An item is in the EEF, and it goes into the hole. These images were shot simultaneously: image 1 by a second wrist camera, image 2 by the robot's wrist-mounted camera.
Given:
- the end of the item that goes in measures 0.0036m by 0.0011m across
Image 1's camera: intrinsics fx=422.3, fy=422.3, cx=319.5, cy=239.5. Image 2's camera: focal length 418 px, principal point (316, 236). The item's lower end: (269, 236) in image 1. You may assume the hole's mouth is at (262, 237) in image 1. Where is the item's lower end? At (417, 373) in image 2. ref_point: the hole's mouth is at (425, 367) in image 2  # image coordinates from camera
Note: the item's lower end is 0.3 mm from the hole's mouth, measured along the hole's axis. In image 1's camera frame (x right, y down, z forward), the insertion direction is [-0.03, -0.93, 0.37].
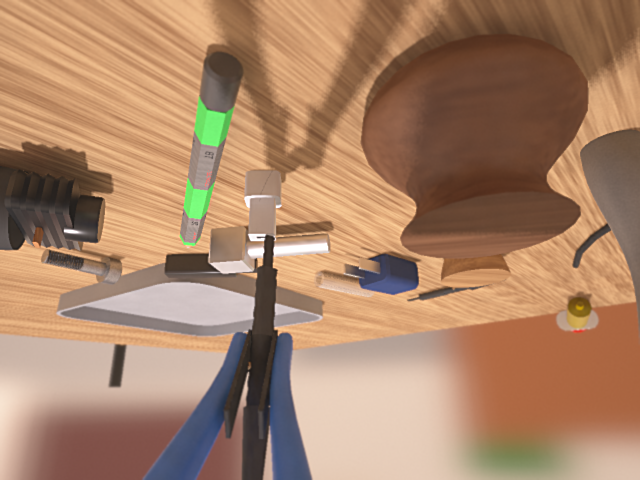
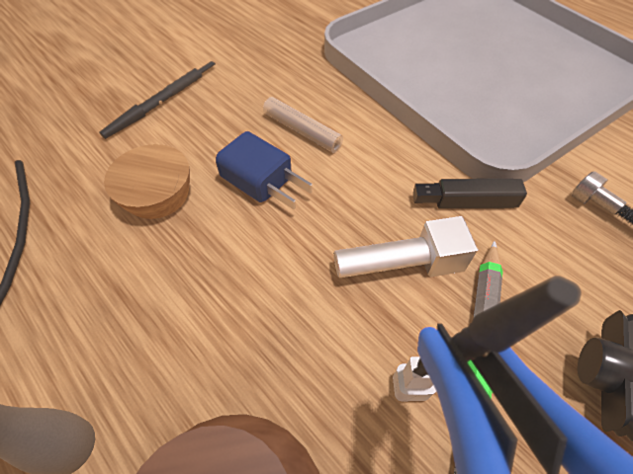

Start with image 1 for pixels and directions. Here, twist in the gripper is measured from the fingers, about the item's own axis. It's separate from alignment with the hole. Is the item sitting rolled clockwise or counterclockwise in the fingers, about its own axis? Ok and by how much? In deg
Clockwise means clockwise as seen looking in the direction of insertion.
clockwise, 28°

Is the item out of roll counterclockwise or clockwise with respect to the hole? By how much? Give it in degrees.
clockwise, 28°

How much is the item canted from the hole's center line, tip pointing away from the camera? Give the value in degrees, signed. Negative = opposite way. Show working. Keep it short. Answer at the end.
If it were straight, the item would be seen about 68° from end-on
It's seen about 61° from end-on
Its tail end leans 68 - 61 = 7° toward the camera, so its tip points away from the camera
So: 7

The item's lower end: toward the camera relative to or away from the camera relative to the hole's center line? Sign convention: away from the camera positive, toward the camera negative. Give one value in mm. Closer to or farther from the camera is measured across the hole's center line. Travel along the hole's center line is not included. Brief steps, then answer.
Image 1: tip at (269, 236), hole at (262, 237)
Image 2: tip at (417, 373), hole at (425, 367)
Let g be the gap along the axis, d the offset away from image 1's camera, and s the offset to the right in image 1
s ≈ 2.7 mm
In image 1 it looks -0.6 mm out along the axis: 0.93 g + 0.37 d = -0.6
In image 2 it looks -3.2 mm out along the axis: 0.36 g + 0.75 d - 0.56 s = -3.2
Solving: g = 0.3 mm, d = -2.4 mm
So: -2.4
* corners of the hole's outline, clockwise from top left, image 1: (256, 236), (267, 236), (268, 238), (256, 238)
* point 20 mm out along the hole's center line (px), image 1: (260, 290)
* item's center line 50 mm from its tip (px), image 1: (259, 377)
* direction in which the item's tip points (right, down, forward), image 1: [0.00, -0.87, 0.48]
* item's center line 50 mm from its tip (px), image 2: (474, 341)
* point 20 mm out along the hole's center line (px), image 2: (440, 347)
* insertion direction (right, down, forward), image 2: [0.00, 0.55, 0.83]
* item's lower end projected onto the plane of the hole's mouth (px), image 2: (417, 373)
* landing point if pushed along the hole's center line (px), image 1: (269, 235)

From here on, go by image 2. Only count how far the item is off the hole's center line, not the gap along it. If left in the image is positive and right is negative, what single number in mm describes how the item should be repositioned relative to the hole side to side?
-2.9 mm

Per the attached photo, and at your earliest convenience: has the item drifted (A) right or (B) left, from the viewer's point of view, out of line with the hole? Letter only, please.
B

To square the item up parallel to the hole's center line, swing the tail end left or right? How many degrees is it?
left, 2°

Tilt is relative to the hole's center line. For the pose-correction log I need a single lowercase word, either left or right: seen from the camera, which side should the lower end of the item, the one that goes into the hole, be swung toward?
right
